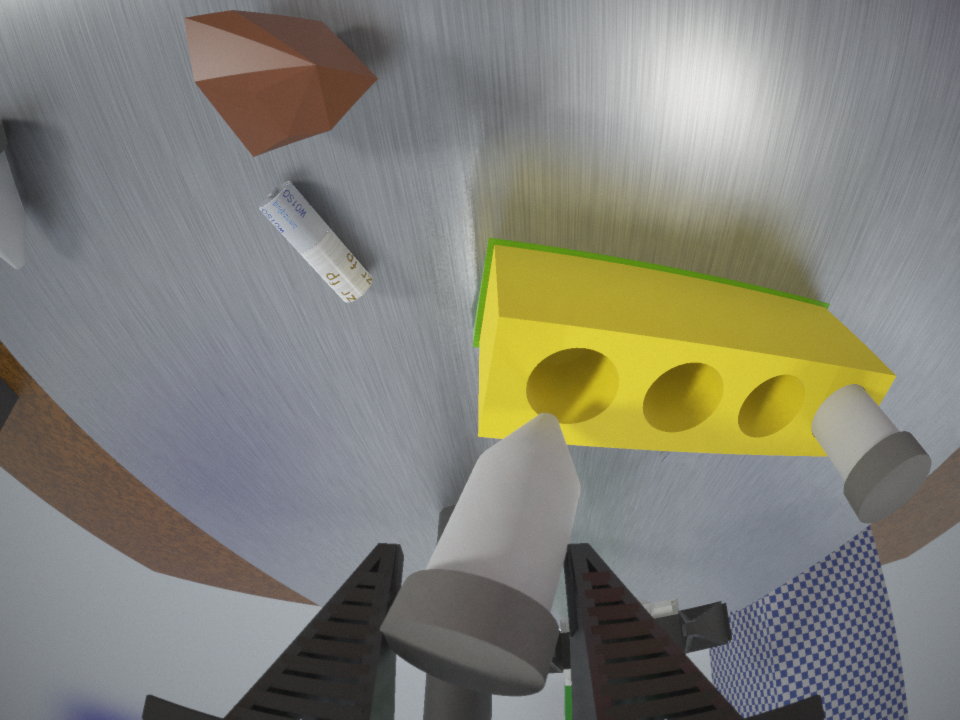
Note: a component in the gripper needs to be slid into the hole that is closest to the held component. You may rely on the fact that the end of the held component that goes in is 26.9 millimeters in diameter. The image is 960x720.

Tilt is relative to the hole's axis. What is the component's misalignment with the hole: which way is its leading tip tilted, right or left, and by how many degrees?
Right, 17 degrees
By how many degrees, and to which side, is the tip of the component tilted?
17° to the right
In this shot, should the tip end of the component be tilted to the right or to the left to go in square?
It should be tilted to the left.
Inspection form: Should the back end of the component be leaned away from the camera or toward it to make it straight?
The back end should be leaned 5° away from the camera.
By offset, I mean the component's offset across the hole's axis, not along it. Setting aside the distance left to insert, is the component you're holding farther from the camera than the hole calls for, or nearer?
Farther
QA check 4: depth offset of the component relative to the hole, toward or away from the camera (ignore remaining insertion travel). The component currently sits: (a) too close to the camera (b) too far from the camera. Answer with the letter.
b
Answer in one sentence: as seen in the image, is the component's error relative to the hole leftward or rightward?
Its error is leftward.
